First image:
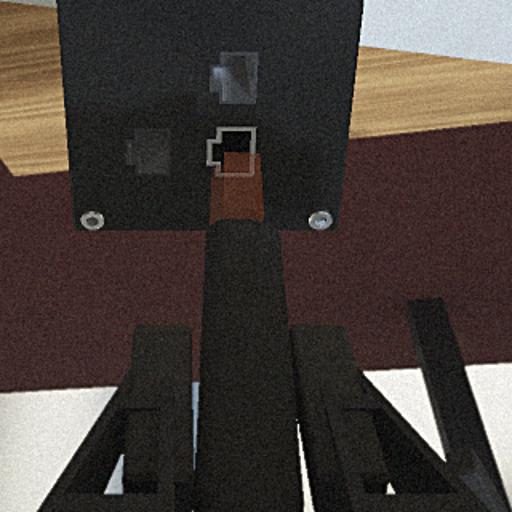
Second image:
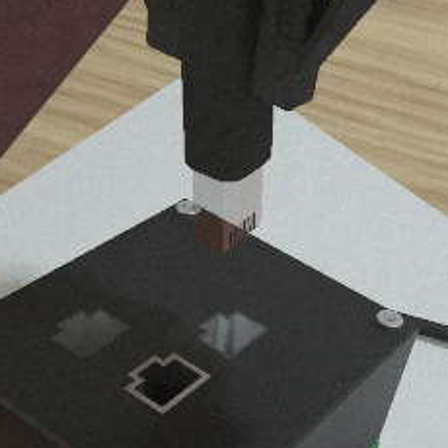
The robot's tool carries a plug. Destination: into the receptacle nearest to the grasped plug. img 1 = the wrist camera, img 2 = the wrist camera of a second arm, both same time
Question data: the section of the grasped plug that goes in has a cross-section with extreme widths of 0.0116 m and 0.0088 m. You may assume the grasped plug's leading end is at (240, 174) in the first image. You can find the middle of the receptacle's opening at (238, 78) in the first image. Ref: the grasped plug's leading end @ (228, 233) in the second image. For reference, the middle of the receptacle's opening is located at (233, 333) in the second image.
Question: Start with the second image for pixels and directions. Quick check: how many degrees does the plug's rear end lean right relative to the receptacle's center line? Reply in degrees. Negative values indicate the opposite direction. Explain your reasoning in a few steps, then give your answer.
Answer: Tip at (228, 233)
30 mm back along its center line: (228, 75)
If it were straight, that would be at (251, 75)
The difference has a component of 22.8 px left
At about 6.27 px/mm, that's 22.8 / 6.27 = 3.6 mm
Its rear end leans asin(3.6 / 30) = 7° that way, so its tip points right
So: -7
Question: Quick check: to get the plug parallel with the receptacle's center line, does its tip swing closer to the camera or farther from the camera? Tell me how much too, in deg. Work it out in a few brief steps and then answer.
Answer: If it were straight, the plug would be seen about 57° from end-on
It's seen about 55° from end-on
Its rear end leans 57 - 55 = 2° closer to the camera, so its tip points farther from the camera
So: 2 deg closer
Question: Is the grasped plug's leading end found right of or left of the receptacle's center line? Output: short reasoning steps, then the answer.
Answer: Tip at (228, 233), receptacle at (233, 333)
Gap along the axis ≈ 25.9 mm
Pushed straight in, it lands at (212, 339)
Its miss has a component of 19.9 px left
Scale that way ≈ 4.84 px/mm
Offset = 19.9 / 4.84 = 4.1 mm
So: Left
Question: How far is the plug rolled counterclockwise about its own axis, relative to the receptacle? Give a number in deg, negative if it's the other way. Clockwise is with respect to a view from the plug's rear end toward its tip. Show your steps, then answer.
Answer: Across its tip, its midline runs from (209, 224) to (247, 242)
Matched to the receptacle, that would run from (209, 224) to (247, 242)
So it's rolled about 0°
So: 0
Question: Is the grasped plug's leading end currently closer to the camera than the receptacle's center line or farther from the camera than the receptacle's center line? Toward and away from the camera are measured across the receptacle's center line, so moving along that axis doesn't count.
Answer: Closer
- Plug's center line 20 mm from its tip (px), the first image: (242, 275)
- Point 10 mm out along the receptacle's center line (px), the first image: (243, 104)
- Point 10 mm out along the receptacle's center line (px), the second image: (239, 295)
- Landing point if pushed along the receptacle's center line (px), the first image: (229, 95)
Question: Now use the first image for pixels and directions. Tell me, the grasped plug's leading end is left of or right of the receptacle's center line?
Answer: Left
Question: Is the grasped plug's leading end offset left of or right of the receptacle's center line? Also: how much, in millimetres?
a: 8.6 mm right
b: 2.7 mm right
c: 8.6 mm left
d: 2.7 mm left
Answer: d
